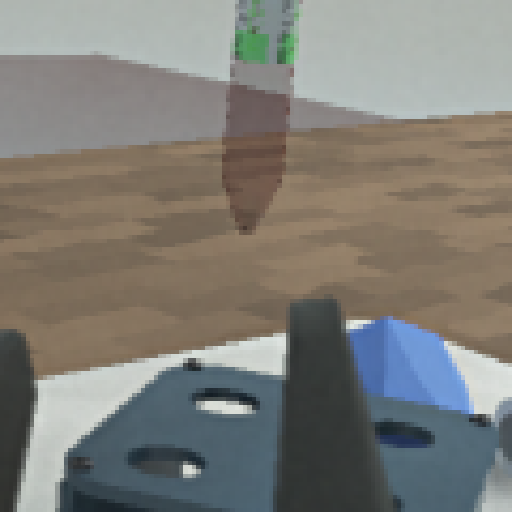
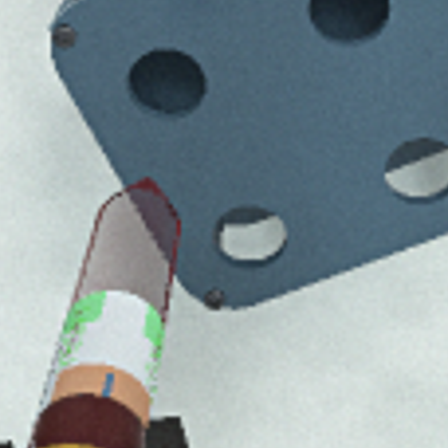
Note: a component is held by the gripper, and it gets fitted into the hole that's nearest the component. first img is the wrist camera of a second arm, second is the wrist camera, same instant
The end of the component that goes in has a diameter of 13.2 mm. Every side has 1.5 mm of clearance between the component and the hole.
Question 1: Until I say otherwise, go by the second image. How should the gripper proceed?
It's lined up and straight, so slide it straight in.
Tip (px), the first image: (245, 231)
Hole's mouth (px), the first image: (225, 400)
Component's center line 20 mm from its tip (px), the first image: (255, 139)
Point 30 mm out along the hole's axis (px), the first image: (238, 272)
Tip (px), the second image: (147, 186)
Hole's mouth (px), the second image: (166, 85)
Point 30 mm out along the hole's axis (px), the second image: (149, 158)
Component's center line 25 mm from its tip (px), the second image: (126, 277)
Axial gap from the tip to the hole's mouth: 39.5 mm
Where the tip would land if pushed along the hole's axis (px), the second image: (170, 84)
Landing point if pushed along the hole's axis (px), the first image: (228, 401)
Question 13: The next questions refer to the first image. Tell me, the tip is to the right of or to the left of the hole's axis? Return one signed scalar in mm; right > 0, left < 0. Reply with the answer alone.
0.7
